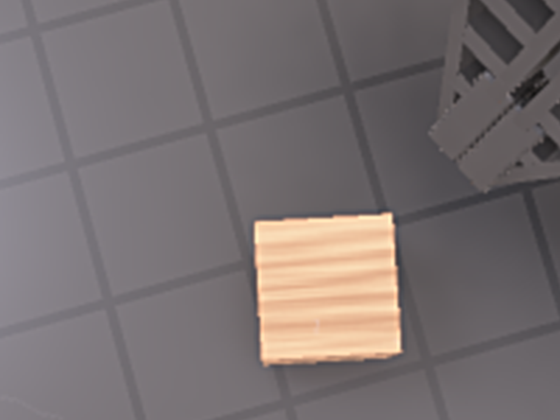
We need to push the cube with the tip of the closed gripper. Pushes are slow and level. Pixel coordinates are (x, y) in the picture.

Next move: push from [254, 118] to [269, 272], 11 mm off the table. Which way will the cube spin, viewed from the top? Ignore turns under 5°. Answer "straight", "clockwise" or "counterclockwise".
counterclockwise
